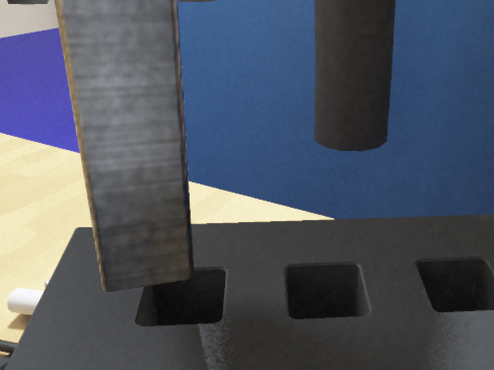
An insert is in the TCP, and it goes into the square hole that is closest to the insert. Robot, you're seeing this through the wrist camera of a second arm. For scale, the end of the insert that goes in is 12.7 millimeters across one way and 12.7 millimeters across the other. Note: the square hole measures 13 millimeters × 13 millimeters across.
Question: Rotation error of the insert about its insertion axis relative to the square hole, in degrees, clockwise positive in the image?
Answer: -13
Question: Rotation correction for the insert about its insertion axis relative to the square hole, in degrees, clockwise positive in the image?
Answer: +13
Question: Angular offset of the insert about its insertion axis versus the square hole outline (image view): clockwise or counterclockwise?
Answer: counterclockwise
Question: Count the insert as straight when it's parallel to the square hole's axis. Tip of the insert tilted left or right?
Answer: Left
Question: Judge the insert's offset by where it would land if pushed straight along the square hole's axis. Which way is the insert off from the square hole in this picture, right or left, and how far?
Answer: Left, 4.8 mm
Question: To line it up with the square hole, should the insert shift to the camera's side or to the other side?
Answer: the other side
